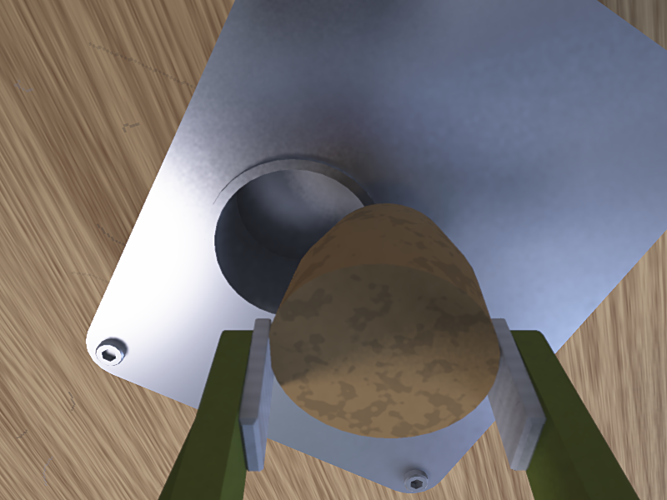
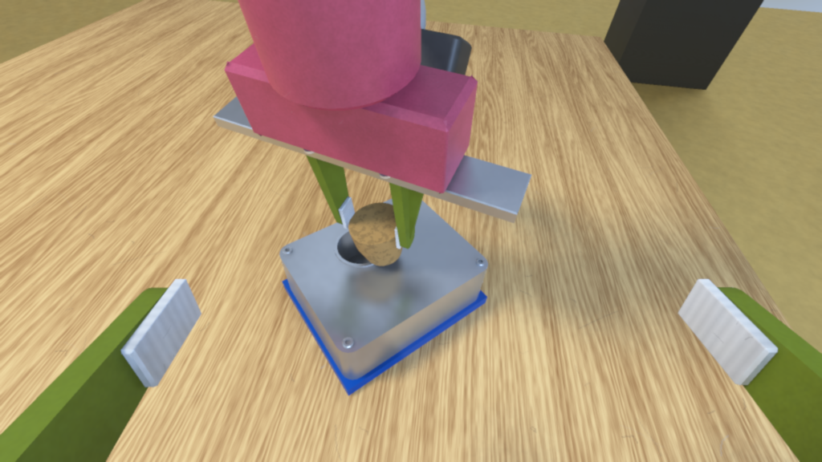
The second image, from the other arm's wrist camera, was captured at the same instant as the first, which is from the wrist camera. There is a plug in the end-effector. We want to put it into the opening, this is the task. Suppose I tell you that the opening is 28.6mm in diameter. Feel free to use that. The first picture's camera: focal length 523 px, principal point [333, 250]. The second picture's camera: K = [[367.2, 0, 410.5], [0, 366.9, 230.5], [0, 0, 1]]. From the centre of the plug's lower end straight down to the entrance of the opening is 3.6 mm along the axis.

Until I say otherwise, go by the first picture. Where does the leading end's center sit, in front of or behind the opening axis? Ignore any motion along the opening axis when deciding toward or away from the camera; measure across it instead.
behind
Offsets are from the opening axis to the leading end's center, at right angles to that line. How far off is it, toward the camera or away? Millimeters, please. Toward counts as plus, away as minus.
-1.4 mm
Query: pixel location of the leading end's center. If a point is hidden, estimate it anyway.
[386, 259]
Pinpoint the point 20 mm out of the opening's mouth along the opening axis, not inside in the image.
[287, 306]
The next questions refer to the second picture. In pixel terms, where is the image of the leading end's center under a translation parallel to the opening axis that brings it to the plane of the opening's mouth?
[383, 254]
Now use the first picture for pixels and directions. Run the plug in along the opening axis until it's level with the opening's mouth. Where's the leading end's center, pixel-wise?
[384, 250]
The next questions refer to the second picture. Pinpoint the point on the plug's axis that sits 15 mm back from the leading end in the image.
[379, 234]
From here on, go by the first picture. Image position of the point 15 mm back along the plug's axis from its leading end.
[383, 313]
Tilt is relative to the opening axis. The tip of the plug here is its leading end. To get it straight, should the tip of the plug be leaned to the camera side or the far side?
Lean it 6° to the far side.
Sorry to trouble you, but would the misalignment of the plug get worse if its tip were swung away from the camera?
No
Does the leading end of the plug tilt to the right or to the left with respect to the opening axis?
right
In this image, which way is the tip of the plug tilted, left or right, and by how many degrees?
Right, 7 degrees
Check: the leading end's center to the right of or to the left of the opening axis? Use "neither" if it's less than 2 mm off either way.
right
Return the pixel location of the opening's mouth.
[295, 248]
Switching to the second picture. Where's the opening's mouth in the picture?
[361, 245]
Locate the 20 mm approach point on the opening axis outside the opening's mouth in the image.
[359, 221]
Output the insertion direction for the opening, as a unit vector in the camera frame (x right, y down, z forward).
[-0.05, 0.69, 0.72]
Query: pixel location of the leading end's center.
[383, 250]
